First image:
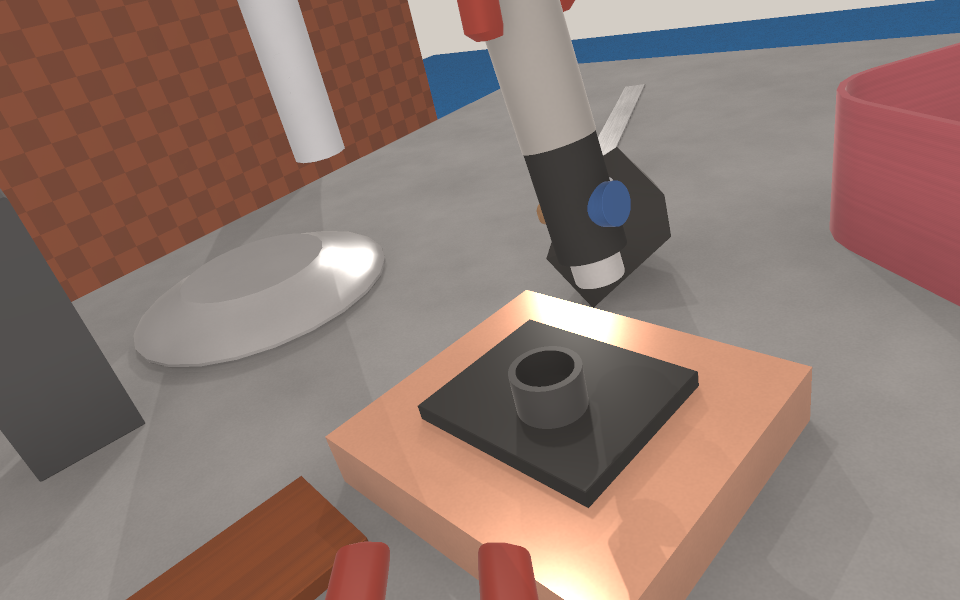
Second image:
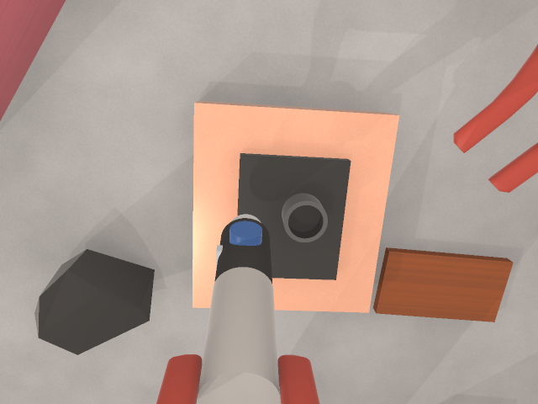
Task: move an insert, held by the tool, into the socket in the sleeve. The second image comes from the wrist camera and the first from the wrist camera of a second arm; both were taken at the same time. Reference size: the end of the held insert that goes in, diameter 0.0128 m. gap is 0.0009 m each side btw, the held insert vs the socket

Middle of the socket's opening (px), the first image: [544, 367]
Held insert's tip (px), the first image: [600, 278]
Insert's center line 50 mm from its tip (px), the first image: [540, 82]
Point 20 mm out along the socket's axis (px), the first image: [530, 297]
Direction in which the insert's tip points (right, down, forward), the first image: [0.34, 0.88, 0.34]
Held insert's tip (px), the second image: [245, 228]
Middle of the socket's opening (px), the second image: [305, 222]
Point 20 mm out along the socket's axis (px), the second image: [313, 240]
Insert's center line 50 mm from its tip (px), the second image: [241, 325]
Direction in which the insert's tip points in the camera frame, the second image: [-0.03, -0.47, 0.88]
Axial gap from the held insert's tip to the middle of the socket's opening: 12.2 mm
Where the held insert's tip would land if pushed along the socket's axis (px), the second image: [246, 217]
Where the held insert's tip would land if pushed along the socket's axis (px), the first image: [606, 318]
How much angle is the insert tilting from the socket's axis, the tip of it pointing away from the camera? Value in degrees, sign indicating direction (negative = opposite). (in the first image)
-8
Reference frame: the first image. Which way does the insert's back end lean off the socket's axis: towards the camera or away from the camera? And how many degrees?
Away, 8 degrees
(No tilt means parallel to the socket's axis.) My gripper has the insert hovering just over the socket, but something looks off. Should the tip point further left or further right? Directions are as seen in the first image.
Further left.
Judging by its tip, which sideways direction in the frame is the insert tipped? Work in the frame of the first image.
Right
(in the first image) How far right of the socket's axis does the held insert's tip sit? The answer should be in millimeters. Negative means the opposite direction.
17.3
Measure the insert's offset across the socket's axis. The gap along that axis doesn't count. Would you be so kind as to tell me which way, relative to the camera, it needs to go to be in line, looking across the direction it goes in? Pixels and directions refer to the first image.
Toward the camera
